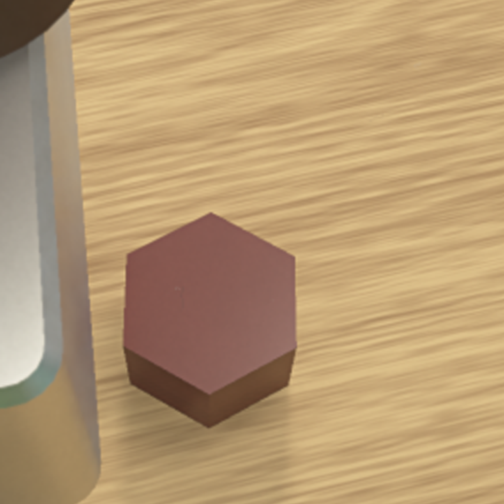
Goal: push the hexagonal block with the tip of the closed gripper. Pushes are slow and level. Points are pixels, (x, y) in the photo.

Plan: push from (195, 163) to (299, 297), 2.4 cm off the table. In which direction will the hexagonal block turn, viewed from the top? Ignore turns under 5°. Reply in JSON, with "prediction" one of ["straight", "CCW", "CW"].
{"prediction": "CW"}
